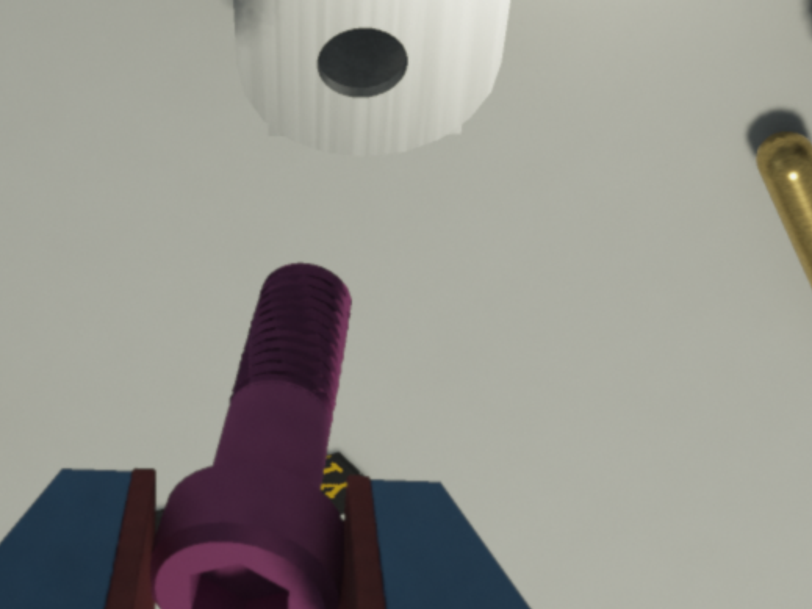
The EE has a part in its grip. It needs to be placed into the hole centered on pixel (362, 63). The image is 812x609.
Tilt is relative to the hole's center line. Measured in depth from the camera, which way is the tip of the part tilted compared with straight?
Away from the camera

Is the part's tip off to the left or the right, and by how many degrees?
The right, 8°

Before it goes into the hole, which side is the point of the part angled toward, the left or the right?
It's angled toward the right.

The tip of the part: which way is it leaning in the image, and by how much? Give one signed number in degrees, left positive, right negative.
-8°

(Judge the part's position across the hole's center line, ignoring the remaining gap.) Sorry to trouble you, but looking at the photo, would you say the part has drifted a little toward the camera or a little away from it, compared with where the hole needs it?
away

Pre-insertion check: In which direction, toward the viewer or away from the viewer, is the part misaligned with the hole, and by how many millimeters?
Away from the viewer, 5.7 mm

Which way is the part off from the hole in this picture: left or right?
left
